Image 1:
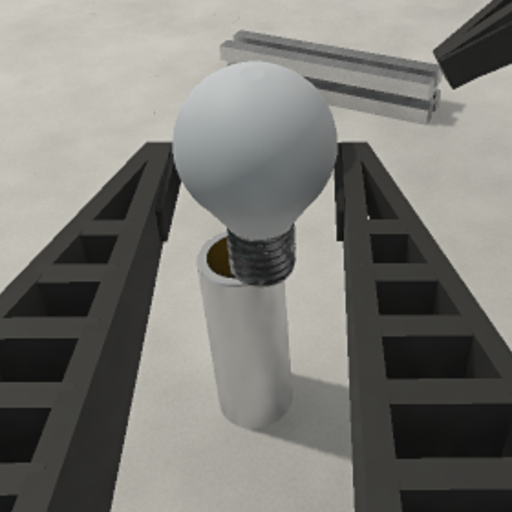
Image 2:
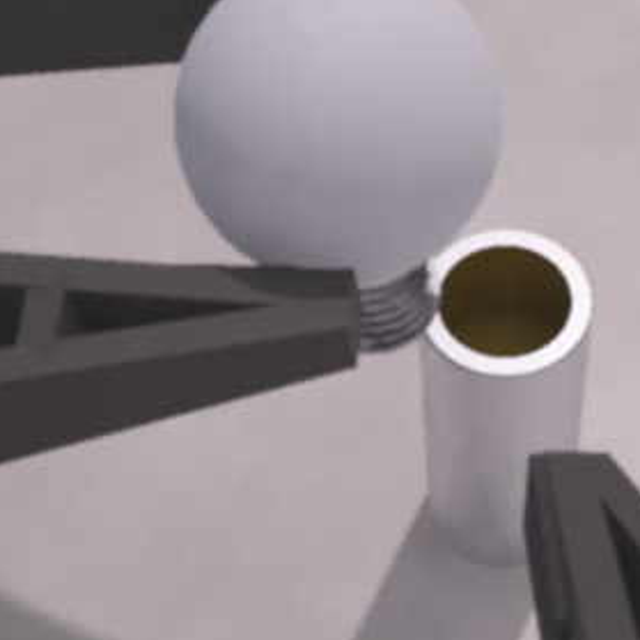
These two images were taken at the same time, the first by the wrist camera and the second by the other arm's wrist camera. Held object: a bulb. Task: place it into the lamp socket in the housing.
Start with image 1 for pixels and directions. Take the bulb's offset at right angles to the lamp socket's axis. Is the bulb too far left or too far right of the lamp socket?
right
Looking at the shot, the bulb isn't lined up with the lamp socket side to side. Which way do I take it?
Left
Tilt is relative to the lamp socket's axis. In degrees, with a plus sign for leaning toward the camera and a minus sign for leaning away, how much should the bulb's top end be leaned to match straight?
-3°
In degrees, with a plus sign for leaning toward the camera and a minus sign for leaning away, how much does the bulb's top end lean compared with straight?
+3°
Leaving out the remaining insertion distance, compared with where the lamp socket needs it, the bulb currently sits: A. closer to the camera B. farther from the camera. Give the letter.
A
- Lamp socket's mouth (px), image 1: (239, 255)
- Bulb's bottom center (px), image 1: (263, 264)
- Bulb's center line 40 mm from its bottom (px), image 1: (253, 105)
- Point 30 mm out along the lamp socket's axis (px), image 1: (227, 147)
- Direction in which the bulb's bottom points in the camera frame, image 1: [-0.02, 0.80, 0.60]
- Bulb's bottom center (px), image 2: (377, 302)
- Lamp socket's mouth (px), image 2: (504, 300)
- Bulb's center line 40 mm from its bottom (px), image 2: (326, 61)
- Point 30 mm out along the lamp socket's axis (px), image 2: (508, 133)
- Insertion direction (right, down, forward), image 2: [0.06, 0.46, 0.88]
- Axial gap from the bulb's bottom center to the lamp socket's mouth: 9.2 mm
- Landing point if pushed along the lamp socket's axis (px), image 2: (381, 346)
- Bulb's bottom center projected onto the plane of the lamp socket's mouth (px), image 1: (266, 295)
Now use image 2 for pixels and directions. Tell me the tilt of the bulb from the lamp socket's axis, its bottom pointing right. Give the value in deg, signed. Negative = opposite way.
3
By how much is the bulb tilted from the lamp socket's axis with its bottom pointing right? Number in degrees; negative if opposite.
3
